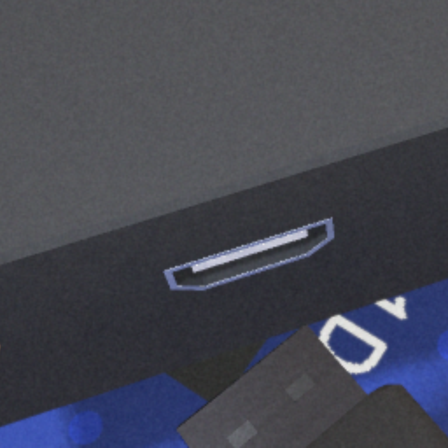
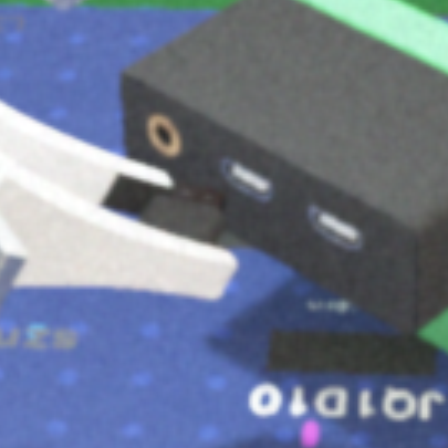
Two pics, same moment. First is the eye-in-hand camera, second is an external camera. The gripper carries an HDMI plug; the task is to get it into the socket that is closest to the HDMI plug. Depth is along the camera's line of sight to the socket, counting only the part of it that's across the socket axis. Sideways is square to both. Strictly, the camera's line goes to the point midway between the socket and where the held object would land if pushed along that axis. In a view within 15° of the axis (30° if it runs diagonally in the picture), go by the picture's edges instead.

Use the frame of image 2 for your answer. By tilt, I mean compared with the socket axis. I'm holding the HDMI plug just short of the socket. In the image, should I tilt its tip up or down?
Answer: Down

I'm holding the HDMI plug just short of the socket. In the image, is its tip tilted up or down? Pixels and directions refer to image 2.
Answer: Up

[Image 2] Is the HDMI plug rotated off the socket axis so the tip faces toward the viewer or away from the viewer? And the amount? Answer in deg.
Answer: 16° away

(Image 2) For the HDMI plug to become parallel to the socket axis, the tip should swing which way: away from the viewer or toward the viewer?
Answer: toward

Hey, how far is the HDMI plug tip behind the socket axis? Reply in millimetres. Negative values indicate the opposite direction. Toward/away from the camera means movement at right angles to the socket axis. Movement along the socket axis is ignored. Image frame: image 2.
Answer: 1.6

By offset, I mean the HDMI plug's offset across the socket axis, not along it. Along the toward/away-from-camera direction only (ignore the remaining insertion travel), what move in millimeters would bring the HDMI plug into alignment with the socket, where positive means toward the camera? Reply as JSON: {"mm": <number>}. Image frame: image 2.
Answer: {"mm": 1.6}

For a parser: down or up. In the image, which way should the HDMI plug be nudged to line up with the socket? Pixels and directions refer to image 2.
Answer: down

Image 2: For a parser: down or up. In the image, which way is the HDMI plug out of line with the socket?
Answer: up
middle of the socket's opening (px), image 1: (252, 258)
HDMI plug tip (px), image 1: (244, 382)
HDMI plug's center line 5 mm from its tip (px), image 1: (279, 425)
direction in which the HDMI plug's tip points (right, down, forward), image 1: [-0.66, -0.61, 0.44]
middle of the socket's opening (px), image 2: (247, 181)
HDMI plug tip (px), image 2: (203, 192)
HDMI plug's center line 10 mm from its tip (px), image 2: (188, 215)
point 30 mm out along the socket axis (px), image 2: (162, 237)
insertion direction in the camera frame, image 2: [0.69, -0.45, 0.57]
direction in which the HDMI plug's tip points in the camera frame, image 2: [0.37, -0.55, 0.75]
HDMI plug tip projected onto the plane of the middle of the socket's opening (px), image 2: (236, 171)
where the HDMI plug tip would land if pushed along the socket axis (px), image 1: (212, 265)
